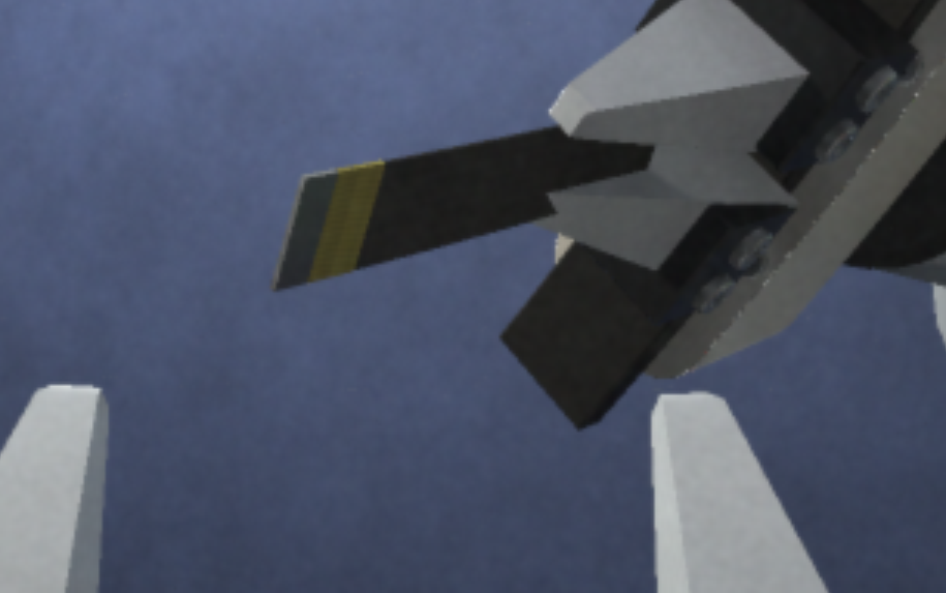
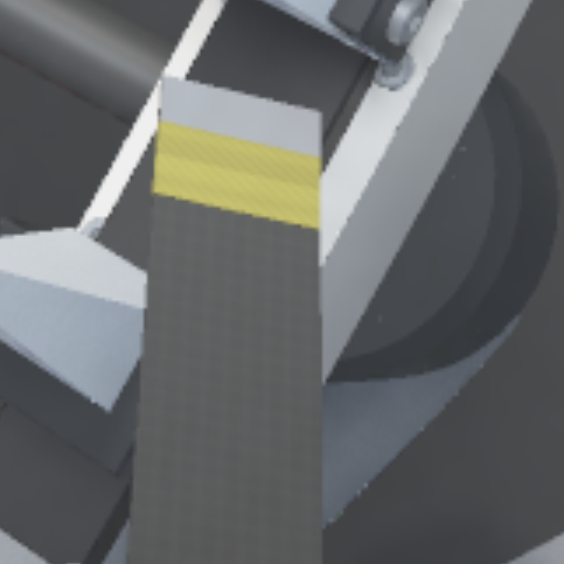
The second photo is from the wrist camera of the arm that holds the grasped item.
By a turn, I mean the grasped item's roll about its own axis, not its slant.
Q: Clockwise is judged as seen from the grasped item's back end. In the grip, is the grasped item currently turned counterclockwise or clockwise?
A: Clockwise

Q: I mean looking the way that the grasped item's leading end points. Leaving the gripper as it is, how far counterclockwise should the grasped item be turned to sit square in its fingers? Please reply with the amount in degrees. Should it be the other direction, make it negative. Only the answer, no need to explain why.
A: 17.7
